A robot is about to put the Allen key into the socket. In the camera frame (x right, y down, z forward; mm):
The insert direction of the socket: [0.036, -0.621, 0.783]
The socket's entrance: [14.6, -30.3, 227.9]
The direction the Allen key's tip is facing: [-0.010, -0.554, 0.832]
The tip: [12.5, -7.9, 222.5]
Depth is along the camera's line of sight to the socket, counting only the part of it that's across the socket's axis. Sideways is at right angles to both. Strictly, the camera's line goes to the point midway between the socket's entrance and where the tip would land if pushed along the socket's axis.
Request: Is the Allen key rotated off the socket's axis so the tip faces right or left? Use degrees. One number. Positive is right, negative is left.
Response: -3
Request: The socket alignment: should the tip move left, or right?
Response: Right
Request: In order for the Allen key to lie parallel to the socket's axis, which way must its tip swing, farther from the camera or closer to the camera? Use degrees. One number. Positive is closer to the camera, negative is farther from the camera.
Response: 5
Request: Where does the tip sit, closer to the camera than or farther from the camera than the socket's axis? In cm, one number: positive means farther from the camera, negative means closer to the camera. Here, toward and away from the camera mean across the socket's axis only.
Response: 1.41
